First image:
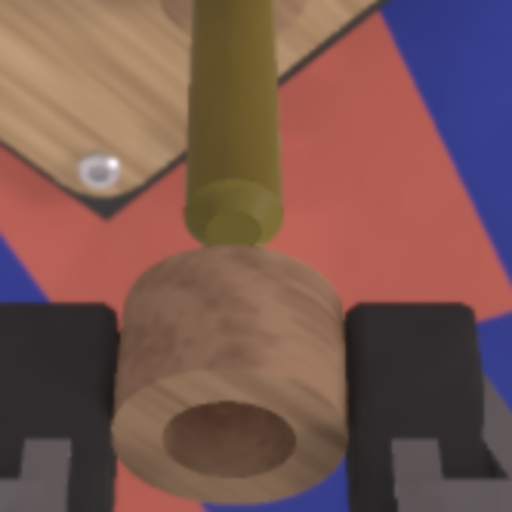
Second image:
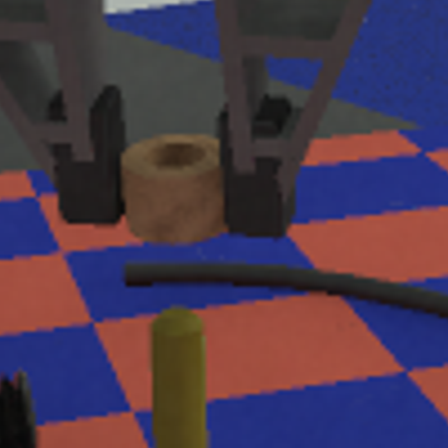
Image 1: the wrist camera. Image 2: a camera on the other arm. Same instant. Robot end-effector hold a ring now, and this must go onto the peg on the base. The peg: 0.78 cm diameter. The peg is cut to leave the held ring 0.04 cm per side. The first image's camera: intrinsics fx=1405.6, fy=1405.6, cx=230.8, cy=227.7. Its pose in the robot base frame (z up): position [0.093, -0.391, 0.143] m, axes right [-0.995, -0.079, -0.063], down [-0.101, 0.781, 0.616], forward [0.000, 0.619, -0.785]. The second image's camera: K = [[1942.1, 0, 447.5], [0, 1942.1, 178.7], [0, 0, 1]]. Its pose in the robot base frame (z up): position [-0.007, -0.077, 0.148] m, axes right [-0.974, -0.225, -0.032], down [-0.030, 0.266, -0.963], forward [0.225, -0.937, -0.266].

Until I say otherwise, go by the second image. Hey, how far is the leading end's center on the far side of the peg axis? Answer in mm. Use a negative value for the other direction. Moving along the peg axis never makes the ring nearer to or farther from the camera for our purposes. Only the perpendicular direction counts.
3.4
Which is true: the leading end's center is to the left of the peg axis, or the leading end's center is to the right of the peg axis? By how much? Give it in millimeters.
right, 1.0 mm
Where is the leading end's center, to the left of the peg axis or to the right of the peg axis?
right
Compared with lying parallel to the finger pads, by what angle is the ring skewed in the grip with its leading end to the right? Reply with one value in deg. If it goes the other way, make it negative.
2
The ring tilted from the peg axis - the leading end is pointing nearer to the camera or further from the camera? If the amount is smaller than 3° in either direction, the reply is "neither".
further
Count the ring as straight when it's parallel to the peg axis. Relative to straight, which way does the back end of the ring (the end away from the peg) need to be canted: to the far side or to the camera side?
Far side
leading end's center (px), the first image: [233, 315]
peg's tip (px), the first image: [233, 231]
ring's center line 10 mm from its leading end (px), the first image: [229, 435]
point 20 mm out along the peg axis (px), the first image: [234, 431]
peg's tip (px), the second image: [176, 313]
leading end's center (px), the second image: [181, 222]
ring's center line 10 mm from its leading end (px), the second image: [175, 158]
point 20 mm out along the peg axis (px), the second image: [173, 181]
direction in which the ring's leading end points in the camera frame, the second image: [0.02, 0.91, 0.42]
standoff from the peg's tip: 12.6 mm
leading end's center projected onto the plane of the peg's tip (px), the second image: [183, 303]
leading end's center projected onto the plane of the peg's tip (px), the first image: [233, 197]
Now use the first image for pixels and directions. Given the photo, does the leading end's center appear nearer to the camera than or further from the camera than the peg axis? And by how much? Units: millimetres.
nearer, 3.5 mm
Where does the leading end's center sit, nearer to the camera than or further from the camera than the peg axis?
nearer
